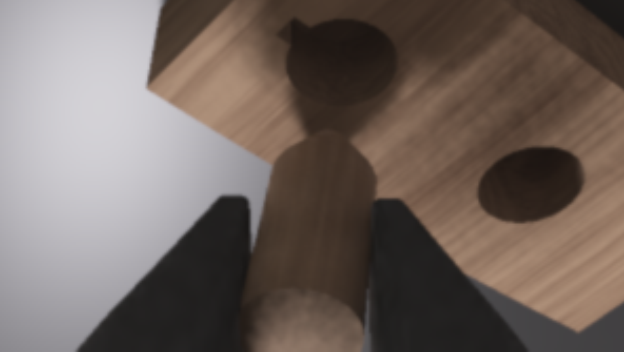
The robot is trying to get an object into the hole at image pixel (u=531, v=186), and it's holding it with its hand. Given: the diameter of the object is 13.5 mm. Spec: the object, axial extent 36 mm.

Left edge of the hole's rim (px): x=477, y=196
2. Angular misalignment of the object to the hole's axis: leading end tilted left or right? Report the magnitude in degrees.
5° right
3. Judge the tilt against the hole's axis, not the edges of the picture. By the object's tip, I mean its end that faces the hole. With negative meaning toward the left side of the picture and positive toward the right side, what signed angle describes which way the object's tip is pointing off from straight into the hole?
+5°
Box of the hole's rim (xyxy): [477, 146, 585, 223]
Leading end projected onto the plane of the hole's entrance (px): x=328, y=143
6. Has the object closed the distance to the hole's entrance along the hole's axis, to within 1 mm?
Yes
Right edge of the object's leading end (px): x=348, y=144
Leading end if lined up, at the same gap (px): x=532, y=189
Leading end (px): x=328, y=146
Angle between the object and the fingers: 9°
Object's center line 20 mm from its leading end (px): x=314, y=241
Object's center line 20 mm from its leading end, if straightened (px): x=334, y=259
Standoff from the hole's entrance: 0.7 mm
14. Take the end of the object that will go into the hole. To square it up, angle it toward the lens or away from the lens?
Toward the lens
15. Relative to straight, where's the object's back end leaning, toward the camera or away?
It's leaning toward the camera.
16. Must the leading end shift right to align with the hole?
Yes
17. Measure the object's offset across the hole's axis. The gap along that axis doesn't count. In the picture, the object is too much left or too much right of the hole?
Too much left
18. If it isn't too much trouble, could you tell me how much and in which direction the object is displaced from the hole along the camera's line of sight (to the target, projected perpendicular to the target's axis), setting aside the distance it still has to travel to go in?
15.2 mm toward the camera
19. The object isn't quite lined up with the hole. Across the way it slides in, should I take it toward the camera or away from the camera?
away
